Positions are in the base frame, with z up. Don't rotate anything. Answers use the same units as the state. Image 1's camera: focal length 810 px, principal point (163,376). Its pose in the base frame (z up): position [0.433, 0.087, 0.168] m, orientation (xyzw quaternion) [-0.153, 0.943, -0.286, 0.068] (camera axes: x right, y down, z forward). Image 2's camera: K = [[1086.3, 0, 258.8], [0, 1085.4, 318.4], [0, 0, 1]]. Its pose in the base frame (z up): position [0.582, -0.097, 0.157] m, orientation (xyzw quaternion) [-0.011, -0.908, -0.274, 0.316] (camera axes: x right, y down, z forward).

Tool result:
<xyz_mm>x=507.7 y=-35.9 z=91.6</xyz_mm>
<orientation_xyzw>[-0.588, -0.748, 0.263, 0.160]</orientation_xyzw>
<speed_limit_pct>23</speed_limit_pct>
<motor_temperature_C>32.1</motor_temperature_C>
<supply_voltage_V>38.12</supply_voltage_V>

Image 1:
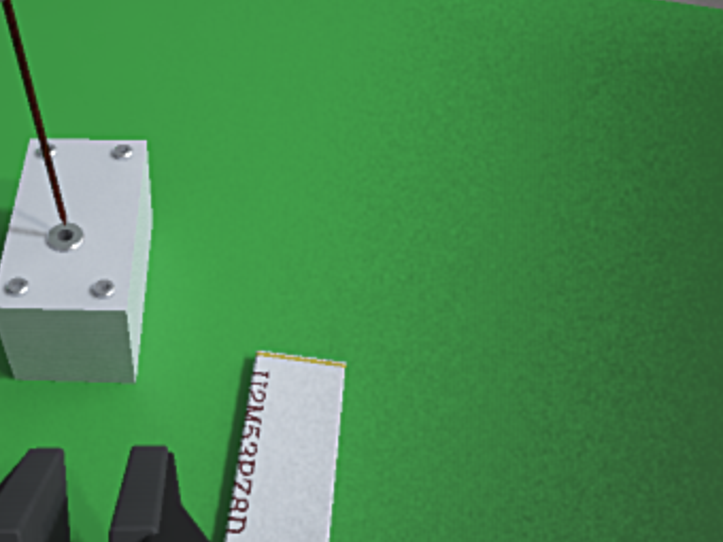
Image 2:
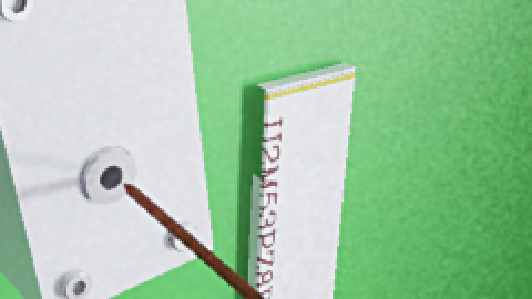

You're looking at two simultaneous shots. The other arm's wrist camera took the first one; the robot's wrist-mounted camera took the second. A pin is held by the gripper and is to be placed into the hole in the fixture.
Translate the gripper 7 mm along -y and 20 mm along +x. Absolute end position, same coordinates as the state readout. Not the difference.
x=527.7 y=-42.9 z=91.6

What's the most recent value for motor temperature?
32.1 C

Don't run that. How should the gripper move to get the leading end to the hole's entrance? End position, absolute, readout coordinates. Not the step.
x=508.0 y=-35.6 z=88.8
